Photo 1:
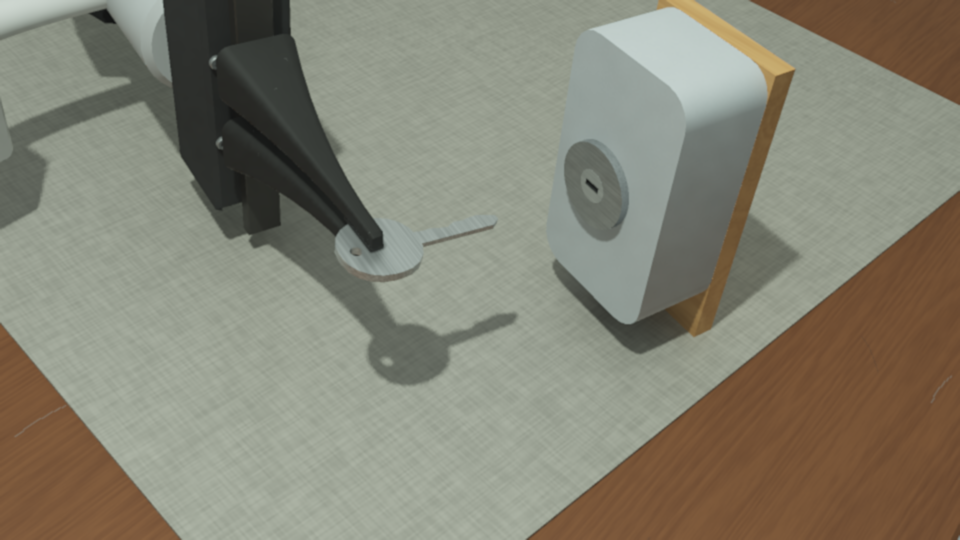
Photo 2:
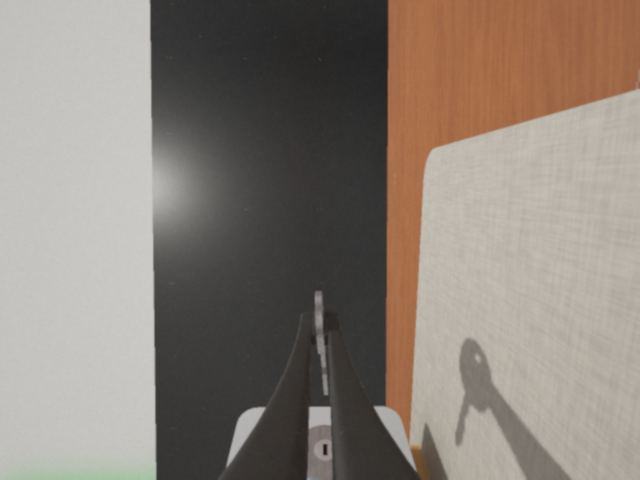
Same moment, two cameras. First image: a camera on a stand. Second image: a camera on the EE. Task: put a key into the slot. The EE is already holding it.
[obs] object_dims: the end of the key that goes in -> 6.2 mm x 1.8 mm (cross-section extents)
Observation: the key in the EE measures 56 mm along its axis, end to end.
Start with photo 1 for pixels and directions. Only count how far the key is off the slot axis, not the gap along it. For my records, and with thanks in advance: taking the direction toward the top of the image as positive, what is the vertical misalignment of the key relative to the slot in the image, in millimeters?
+0.7 mm
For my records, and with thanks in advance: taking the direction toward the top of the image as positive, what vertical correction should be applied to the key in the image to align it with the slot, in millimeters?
-0.7 mm
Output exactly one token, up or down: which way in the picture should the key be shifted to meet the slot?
down
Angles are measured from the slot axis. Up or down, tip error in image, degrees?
Down 5°
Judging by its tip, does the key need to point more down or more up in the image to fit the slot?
up
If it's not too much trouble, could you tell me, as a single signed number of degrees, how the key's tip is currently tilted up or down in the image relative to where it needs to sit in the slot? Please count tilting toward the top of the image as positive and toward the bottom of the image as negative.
-5°
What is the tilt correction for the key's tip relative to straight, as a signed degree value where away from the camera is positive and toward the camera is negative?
-2°
